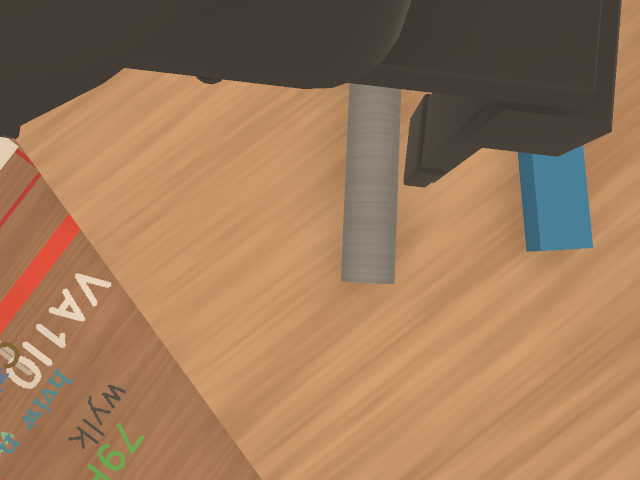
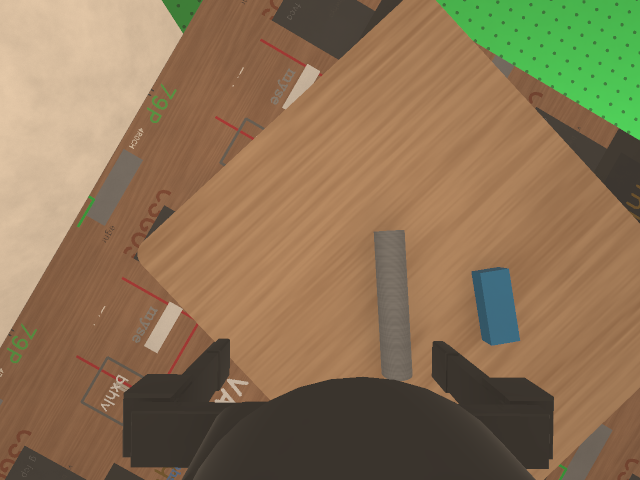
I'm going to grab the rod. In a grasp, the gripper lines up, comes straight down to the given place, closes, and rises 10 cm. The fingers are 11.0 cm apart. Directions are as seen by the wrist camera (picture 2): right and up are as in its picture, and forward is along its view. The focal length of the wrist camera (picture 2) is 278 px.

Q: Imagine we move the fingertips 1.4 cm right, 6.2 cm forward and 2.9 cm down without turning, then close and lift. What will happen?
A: It slips out of the fingers as they lift.
